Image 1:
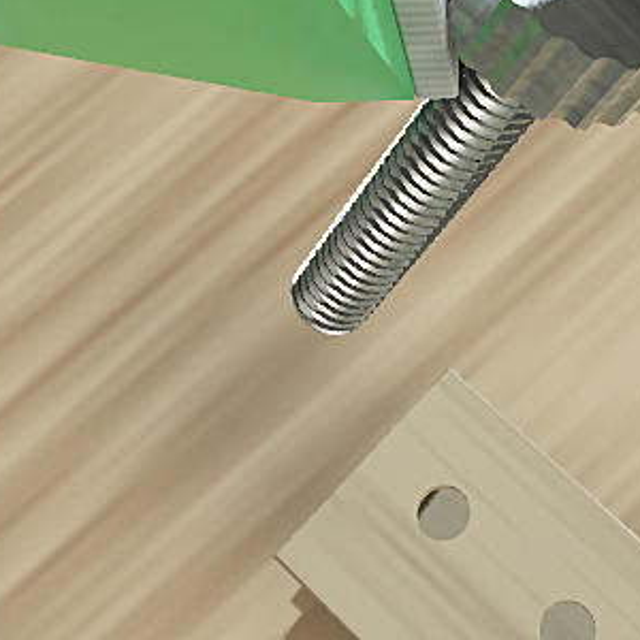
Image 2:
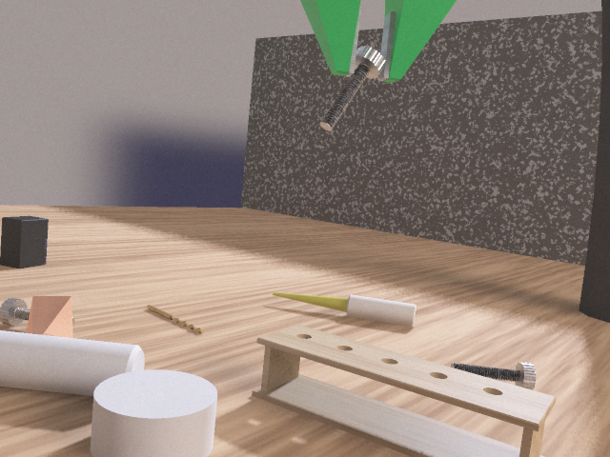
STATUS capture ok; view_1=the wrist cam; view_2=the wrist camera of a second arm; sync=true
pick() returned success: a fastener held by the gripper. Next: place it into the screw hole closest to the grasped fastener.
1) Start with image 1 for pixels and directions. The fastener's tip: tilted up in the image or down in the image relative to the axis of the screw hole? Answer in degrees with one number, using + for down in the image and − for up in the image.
+13
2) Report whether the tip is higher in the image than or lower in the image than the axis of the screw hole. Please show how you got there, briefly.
Tip at (328, 299), screw hole at (442, 512)
Gap along the axis ≈ 91.1 mm
Pushed straight in, it lands at (443, 502)
Its miss has a component of 10.4 px up in the image
Scale that way ≈ 8.27 px/mm
Offset = 10.4 / 8.27 = 1.3 mm
Answer: Higher
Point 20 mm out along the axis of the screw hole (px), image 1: (426, 485)
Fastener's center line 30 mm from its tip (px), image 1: (522, 54)
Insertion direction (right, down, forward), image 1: [0.06, 0.37, 0.93]
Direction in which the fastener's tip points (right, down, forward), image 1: [-0.44, 0.54, 0.72]
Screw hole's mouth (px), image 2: (304, 336)
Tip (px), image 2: (325, 126)
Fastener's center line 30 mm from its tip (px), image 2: (361, 73)
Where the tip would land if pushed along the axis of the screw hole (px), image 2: (303, 335)
